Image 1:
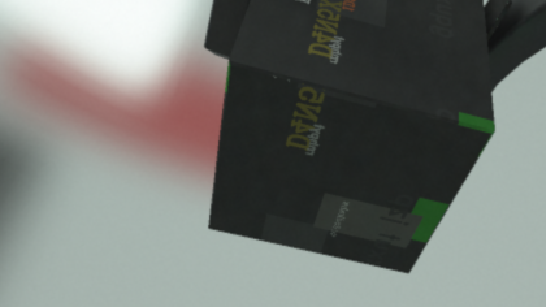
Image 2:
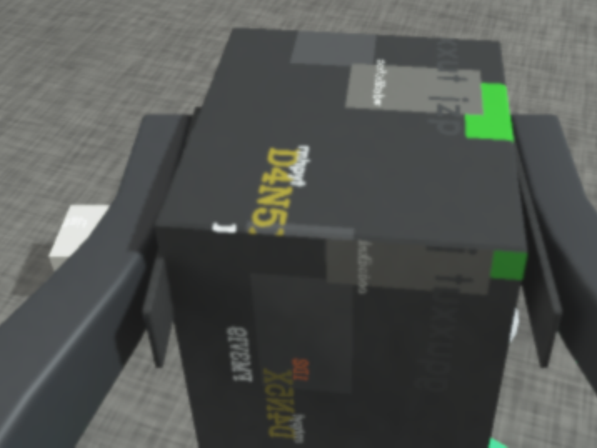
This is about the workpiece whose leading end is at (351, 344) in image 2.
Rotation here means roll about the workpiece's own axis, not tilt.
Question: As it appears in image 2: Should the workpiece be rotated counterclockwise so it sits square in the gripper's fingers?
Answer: yes

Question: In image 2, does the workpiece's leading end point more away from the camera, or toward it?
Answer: away

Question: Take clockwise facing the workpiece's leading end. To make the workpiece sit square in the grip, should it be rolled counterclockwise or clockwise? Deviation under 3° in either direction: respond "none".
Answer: clockwise

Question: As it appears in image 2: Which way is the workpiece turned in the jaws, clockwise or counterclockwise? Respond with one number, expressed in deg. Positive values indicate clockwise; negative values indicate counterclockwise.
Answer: +5

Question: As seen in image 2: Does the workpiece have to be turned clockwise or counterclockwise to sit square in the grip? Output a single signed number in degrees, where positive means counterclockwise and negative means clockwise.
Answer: +5
